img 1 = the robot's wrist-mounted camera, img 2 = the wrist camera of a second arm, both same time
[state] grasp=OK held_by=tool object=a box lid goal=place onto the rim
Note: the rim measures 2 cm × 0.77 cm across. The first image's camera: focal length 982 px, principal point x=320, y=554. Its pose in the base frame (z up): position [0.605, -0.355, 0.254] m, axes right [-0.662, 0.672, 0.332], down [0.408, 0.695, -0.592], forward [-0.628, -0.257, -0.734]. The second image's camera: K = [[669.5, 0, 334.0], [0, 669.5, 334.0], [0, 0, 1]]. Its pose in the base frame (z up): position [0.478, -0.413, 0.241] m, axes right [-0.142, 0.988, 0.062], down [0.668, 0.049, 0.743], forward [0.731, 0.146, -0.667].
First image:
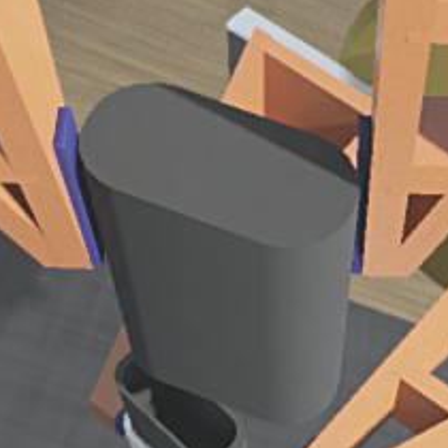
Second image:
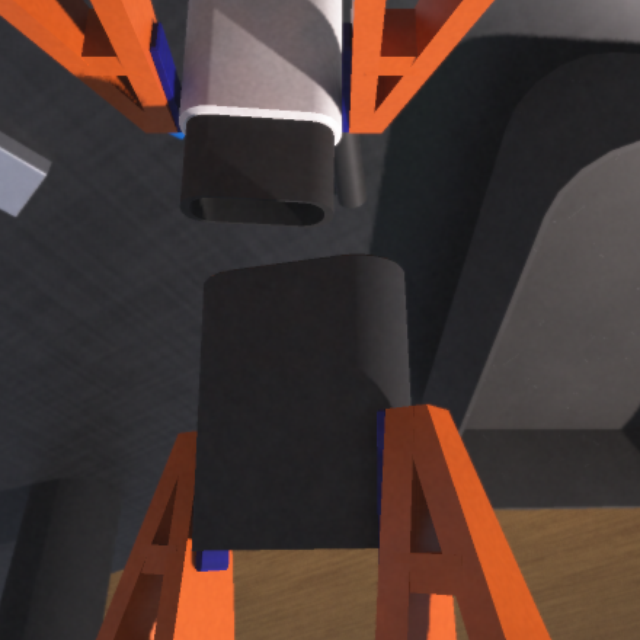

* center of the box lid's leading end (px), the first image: x=234, y=358
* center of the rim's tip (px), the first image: x=178, y=404
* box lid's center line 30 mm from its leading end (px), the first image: x=219, y=167
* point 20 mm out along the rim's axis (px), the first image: x=154, y=309
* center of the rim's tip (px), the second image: x=257, y=212
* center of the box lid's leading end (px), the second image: x=302, y=280
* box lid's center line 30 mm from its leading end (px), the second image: x=303, y=543
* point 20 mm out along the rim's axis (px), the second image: x=251, y=360
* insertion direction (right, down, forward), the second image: [0.01, -0.96, 0.28]
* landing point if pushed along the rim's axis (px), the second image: x=304, y=196
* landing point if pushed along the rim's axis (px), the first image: x=241, y=407
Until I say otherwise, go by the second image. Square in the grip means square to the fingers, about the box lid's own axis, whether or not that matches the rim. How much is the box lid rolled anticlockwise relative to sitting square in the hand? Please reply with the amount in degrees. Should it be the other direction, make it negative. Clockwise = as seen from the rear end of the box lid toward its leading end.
-21
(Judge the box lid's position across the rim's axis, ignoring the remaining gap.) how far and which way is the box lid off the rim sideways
5.9 mm right
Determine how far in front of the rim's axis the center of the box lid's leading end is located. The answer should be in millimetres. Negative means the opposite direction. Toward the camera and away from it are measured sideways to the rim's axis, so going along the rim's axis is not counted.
5.1
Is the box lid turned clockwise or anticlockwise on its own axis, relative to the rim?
anticlockwise
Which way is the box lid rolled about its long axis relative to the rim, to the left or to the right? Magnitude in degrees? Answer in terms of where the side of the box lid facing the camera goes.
left, 23 degrees
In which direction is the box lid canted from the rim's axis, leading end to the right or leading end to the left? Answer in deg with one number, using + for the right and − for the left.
-1
